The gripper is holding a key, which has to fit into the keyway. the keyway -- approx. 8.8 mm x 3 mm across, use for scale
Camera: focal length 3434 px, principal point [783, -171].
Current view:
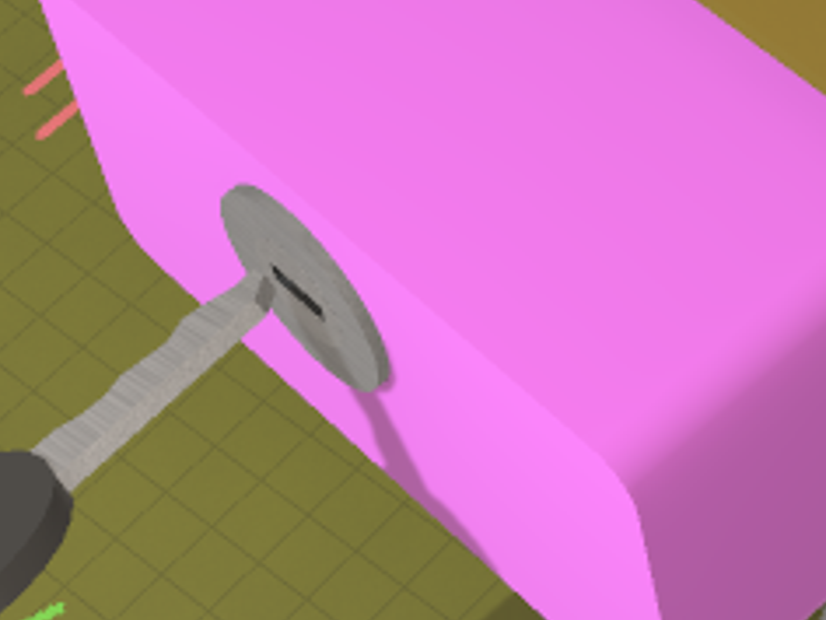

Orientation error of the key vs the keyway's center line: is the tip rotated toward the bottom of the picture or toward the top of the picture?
Up
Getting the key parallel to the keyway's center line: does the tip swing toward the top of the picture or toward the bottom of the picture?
Down
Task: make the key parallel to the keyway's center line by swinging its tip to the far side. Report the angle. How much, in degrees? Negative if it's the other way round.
5
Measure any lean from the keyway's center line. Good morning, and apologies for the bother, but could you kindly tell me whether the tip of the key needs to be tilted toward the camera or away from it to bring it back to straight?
Away
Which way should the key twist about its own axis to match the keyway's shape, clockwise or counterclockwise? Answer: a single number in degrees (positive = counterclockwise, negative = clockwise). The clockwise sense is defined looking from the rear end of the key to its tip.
-27
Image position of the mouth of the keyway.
[298, 292]
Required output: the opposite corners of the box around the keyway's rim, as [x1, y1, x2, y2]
[269, 261, 326, 324]
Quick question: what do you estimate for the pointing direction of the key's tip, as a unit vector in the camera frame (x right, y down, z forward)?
[0.70, -0.62, 0.36]
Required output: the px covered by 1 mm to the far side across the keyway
2.5
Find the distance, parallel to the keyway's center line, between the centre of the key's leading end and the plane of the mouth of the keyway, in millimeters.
2 mm
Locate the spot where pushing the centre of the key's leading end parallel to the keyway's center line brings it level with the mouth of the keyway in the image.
[280, 267]
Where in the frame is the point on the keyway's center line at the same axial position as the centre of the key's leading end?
[283, 304]
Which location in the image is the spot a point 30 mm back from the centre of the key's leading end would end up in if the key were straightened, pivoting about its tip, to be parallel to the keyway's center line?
[30, 458]
